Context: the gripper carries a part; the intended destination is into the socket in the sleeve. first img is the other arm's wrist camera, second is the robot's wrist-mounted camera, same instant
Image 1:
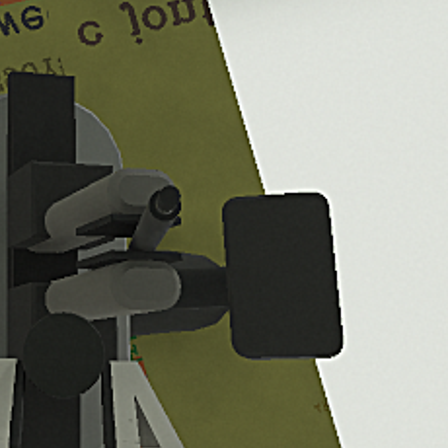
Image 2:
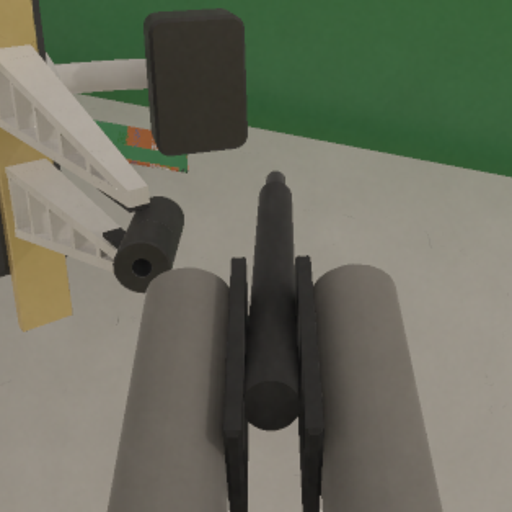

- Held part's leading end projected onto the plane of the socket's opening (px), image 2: (275,176)

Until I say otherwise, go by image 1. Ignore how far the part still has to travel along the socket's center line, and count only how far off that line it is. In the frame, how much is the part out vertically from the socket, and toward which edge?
27 mm, toward the top edge

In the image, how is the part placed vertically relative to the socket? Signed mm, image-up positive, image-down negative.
+27 mm
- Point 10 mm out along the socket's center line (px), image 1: (63,357)
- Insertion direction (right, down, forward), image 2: [-0.03, -0.27, 0.96]

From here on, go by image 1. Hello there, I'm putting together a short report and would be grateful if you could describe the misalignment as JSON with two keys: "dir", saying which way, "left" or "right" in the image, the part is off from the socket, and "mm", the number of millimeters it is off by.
{"dir": "right", "mm": 19}

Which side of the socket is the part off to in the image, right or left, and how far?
Right, 19 mm
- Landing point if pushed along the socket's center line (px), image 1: (171,193)
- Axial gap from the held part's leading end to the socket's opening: 0.002 m
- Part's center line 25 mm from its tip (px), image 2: (274,235)
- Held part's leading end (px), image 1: (170,195)
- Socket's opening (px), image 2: (141,267)
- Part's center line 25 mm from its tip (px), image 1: (156,220)
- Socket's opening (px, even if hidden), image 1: (63,356)

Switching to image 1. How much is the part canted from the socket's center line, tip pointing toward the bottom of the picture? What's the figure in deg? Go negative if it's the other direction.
-1
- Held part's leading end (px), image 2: (275,179)
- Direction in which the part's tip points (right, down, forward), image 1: [-0.03, -0.29, -0.96]
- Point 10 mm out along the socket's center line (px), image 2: (132,293)

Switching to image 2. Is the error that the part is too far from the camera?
No

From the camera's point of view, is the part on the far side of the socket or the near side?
The near side

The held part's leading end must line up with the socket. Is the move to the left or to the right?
Left

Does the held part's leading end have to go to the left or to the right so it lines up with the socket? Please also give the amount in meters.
0.022 m left
